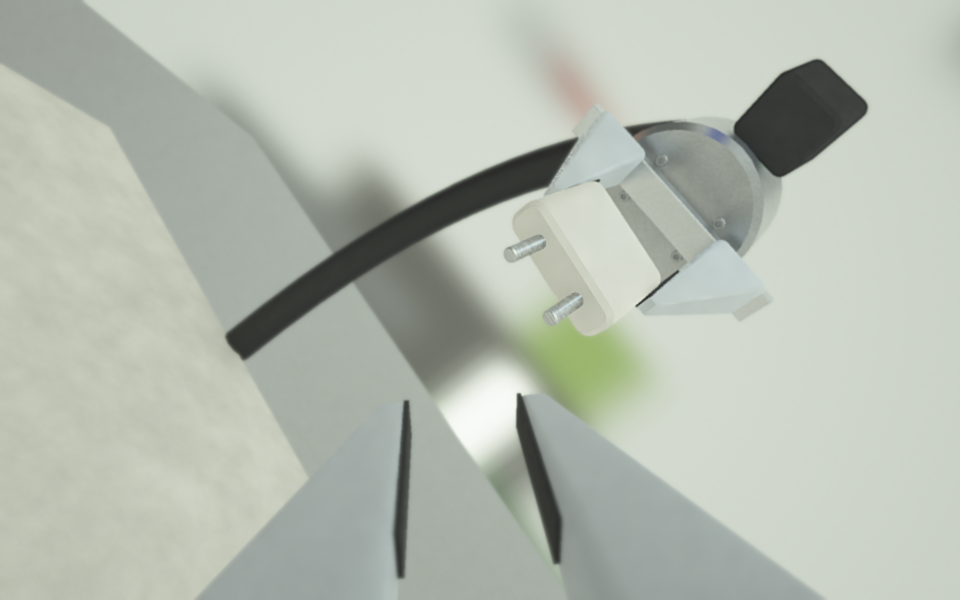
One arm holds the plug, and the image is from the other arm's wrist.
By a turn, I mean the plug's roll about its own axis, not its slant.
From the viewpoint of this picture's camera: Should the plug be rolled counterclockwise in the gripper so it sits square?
yes
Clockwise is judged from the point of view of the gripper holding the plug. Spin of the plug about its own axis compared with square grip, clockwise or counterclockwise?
counterclockwise
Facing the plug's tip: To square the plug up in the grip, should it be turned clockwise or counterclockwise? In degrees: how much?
counterclockwise, 8°
